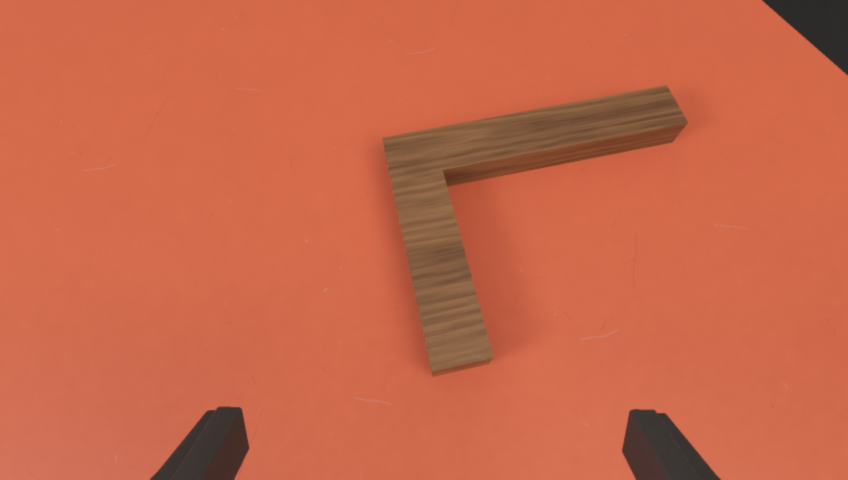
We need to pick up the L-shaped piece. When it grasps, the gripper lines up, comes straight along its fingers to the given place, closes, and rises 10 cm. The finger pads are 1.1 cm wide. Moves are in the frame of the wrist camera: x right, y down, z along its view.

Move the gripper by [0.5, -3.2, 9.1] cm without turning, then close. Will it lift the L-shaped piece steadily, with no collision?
No.

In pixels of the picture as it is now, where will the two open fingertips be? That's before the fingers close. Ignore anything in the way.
[336, 274] and [547, 274]

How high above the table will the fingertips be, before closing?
2.3 cm
